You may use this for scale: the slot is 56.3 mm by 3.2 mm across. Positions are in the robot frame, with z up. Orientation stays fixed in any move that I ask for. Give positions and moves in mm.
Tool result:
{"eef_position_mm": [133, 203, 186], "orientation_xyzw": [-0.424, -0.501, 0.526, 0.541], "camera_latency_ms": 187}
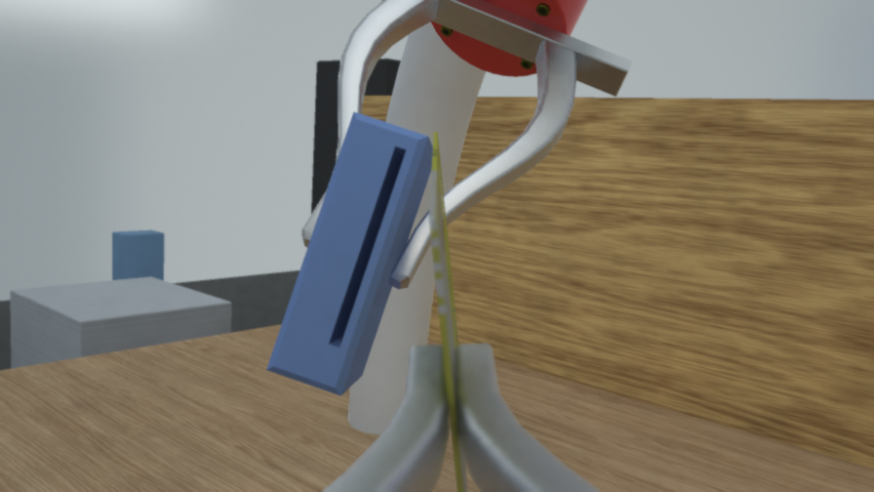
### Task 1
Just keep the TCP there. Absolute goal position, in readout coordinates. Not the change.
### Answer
[133, 203, 186]
